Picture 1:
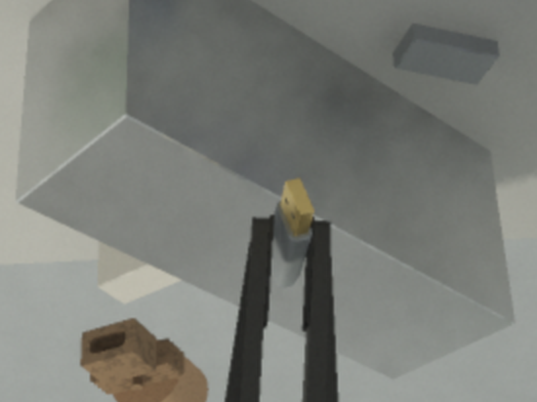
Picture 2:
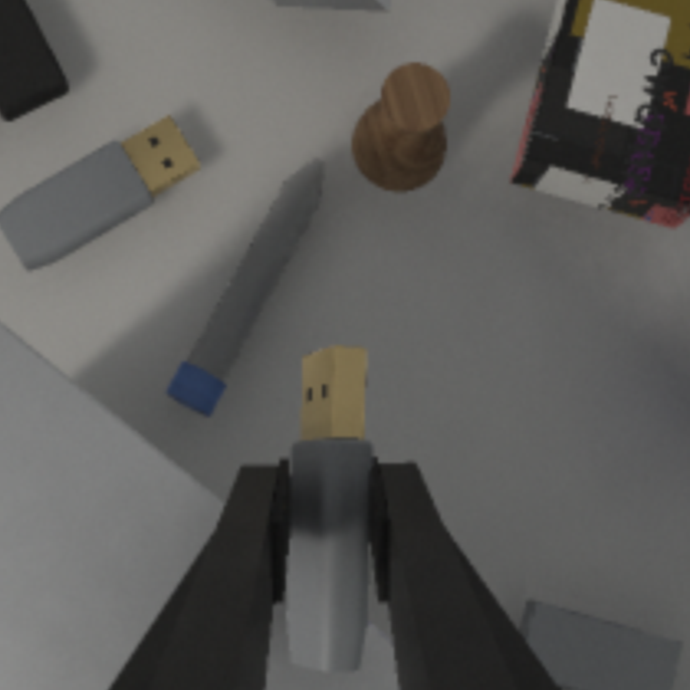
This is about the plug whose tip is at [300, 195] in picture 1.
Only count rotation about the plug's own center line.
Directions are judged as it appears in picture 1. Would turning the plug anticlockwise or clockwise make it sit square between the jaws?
clockwise
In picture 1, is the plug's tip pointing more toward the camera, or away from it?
toward
